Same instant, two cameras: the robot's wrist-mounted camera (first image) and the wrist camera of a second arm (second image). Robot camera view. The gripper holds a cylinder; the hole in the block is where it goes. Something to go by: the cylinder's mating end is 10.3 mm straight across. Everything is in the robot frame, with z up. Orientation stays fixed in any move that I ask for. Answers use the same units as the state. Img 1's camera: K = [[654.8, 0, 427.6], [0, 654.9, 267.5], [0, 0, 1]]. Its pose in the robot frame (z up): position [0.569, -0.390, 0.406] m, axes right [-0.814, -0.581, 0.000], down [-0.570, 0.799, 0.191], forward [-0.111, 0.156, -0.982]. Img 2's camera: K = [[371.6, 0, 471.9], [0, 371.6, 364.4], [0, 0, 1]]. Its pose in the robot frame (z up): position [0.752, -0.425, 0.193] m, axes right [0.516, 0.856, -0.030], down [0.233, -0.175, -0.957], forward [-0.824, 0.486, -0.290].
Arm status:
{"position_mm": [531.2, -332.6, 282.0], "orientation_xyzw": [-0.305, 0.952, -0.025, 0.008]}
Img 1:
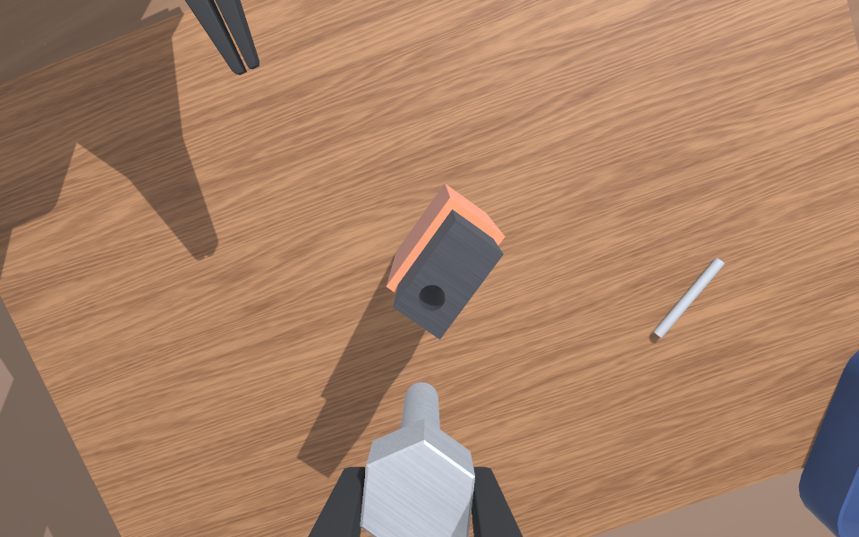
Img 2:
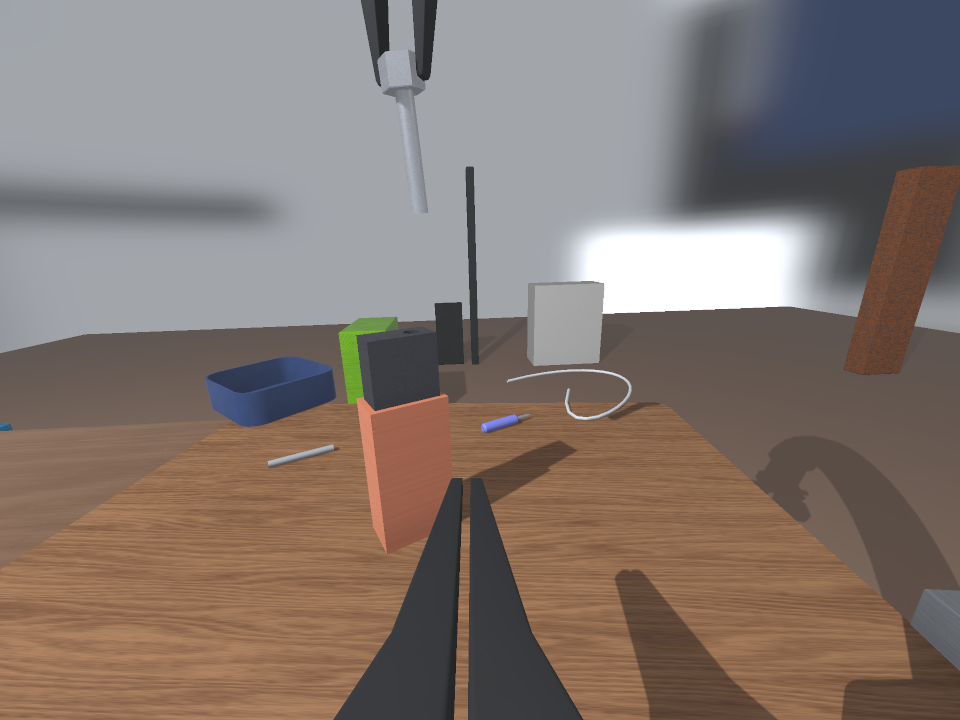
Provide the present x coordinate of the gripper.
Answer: 531.2
